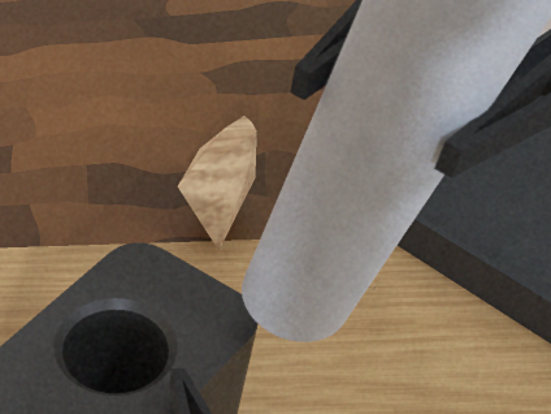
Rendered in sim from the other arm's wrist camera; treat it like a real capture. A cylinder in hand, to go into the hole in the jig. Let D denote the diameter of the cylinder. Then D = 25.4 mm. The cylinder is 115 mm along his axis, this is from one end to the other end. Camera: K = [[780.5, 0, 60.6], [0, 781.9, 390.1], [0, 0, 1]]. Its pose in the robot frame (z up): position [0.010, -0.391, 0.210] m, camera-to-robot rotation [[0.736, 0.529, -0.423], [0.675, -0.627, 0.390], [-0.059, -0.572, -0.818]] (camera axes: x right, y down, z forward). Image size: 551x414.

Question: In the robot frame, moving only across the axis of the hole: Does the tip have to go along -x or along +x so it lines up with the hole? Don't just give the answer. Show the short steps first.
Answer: Move right ≈ -40.4 mm, along [0.86, 0.51, 0.00]
Move to the far side ≈ -14.6 mm, along [-0.51, 0.86, 0.00]
x: -40.4 × 0.86 + -14.6 × -0.51 = -27.3 mm
Final answer: -x

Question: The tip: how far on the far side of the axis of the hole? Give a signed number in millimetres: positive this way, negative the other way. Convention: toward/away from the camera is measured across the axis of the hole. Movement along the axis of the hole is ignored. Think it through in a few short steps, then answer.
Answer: Tip at [295, 296], hole at [115, 344]
Gap along the axis ≈ 8.5 mm
Pushed straight in, it lands at [288, 319]
Its miss has a component of 46.6 px to the far side
Scale that way ≈ 3.19 px/mm
Offset = 46.6 / 3.19 = 14.6 mm
Final answer: 14.6

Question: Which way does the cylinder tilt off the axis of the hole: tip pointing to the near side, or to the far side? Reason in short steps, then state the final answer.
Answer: Tip at [295, 296]
50 mm back along its center line: [383, 134]
If it were straight, that would be at [346, 112]
The difference has a component of 16.2 px to the near side
At about 3.43 px/mm, that's 16.2 / 3.43 = 4.7 mm
Its top leans asin(4.7 / 50) = 5° that way, so its tip points to the far side
Final answer: far side

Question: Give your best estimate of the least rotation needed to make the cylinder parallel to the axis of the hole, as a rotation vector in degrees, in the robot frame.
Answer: [-1, -9, 0]

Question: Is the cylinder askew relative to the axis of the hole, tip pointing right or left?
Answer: left

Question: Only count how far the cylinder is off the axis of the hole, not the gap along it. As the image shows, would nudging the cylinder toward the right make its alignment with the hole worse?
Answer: Yes

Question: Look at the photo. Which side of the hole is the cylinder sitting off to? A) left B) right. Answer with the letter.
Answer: B

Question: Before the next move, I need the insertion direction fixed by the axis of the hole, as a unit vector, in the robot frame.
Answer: [0.00, 0.00, -1.00]

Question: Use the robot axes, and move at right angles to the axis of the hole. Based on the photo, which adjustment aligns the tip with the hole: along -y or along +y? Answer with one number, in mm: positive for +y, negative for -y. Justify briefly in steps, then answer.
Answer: Move right ≈ -40.4 mm, along [0.86, 0.51, 0.00]
Move to the far side ≈ -14.6 mm, along [-0.51, 0.86, 0.00]
y: -40.4 × 0.51 + -14.6 × 0.86 = -33.2 mm
Final answer: -33.2
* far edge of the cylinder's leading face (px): [299, 254]
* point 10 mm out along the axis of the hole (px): [115, 318]
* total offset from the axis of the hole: 43.0 mm
